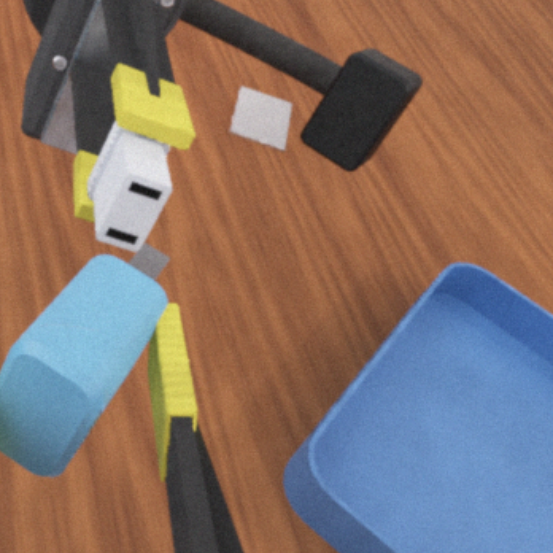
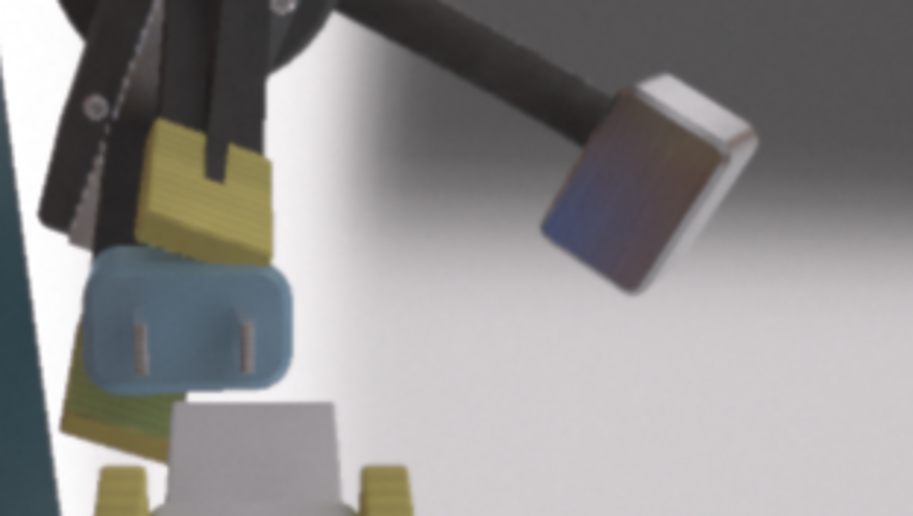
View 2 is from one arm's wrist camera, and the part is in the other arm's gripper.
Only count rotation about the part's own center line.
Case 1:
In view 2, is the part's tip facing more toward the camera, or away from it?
Toward
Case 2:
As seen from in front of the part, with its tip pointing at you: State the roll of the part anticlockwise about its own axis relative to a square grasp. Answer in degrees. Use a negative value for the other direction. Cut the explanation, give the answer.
22
